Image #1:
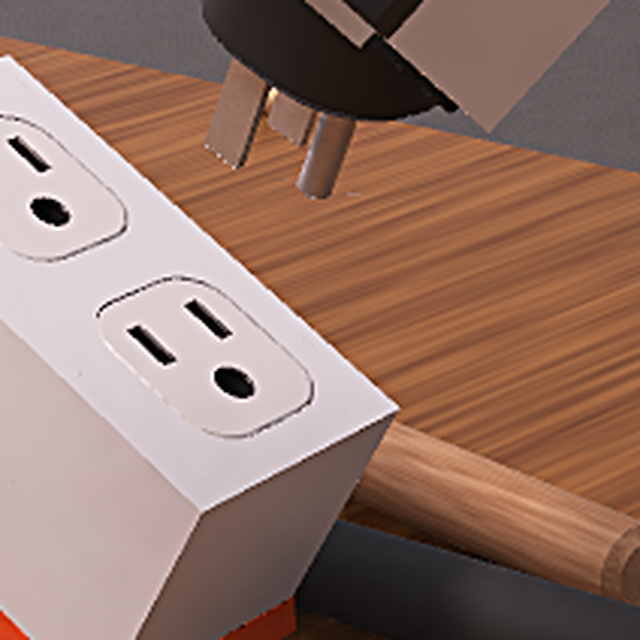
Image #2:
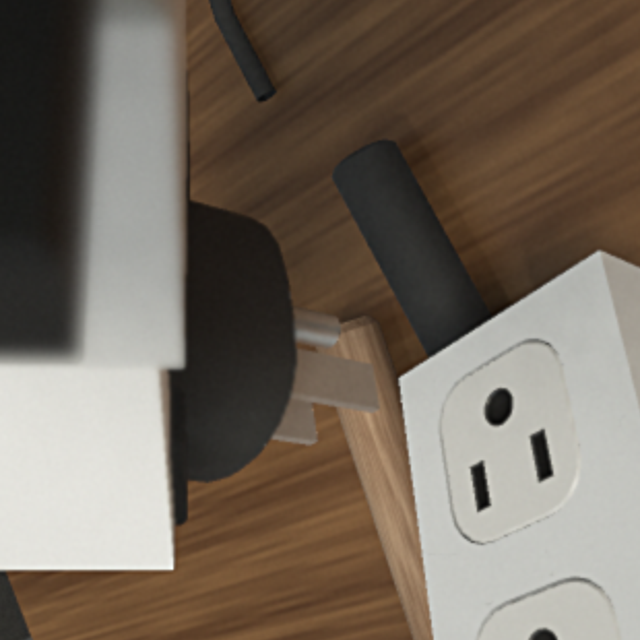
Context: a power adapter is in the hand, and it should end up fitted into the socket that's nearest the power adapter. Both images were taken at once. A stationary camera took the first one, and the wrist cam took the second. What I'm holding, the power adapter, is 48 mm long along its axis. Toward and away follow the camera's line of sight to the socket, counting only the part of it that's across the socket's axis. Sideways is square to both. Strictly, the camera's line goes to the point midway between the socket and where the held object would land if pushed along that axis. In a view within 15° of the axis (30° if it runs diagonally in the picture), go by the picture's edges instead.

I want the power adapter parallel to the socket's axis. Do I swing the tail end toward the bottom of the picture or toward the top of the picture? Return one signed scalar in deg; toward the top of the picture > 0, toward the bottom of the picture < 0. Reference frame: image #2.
5
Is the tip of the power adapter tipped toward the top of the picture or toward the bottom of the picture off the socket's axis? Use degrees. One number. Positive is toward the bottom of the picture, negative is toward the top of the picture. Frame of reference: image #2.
-5
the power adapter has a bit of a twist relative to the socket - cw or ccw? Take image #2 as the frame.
cw
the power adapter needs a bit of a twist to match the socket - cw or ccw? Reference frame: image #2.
ccw
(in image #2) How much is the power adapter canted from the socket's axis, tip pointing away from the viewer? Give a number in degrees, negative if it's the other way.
4
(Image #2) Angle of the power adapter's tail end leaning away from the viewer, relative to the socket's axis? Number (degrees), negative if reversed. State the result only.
-4
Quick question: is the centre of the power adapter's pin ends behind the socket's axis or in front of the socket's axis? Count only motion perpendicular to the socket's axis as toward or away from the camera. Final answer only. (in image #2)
In front
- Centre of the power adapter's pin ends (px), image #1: (281, 167)
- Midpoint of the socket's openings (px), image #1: (205, 355)
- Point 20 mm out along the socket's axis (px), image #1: (258, 252)
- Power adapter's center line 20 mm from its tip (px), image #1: (326, 42)
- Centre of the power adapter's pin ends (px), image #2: (337, 371)
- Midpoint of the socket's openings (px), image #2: (504, 440)
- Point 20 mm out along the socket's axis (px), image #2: (407, 410)
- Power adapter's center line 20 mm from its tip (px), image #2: (218, 347)
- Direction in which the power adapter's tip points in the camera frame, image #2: [0.82, 0.17, 0.55]
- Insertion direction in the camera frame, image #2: [0.83, 0.27, 0.48]
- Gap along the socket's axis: 36.8 mm
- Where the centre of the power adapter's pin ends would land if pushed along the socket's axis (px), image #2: (527, 431)
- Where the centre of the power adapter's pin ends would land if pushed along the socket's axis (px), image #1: (182, 362)
